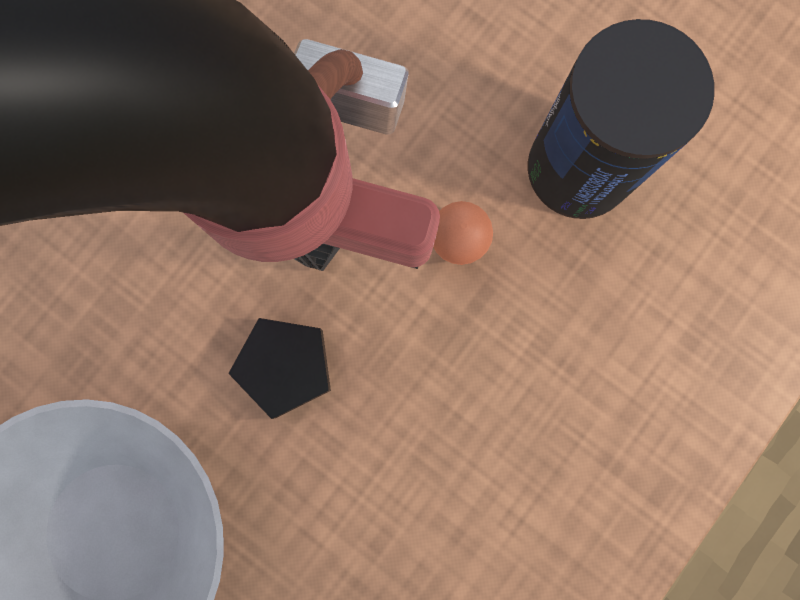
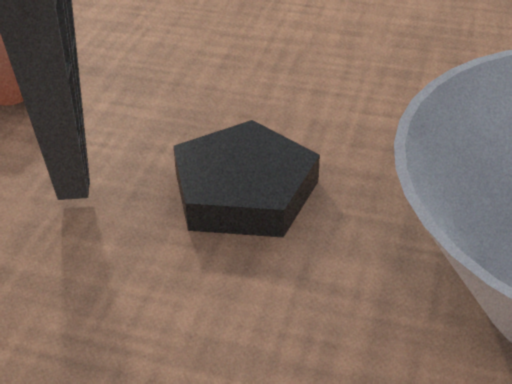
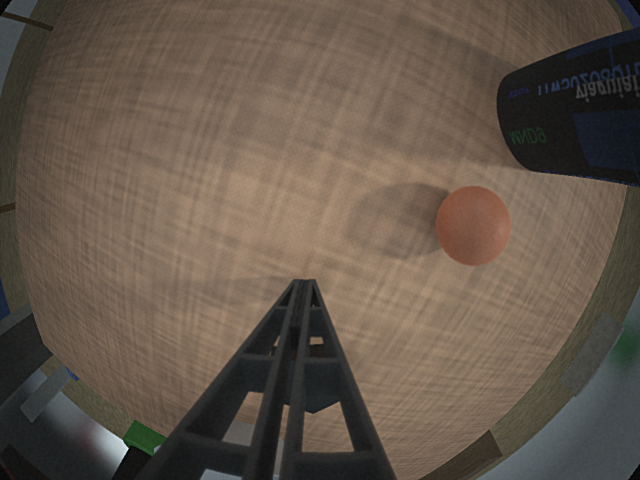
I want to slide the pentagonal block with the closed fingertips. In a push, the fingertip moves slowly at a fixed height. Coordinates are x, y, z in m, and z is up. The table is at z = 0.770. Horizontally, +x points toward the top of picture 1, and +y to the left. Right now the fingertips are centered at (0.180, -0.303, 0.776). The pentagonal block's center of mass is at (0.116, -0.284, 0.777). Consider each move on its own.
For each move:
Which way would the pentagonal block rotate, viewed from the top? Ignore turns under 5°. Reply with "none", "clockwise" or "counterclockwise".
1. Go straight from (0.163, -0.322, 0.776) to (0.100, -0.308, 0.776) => clockwise
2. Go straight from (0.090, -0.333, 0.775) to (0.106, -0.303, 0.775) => none
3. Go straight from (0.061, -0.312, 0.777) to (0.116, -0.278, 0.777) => clockwise
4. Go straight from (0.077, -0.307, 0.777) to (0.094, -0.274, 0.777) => clockwise
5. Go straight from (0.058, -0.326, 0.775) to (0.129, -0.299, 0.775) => counterclockwise
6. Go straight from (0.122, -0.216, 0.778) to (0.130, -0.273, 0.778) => clockwise
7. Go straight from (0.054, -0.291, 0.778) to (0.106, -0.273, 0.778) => clockwise
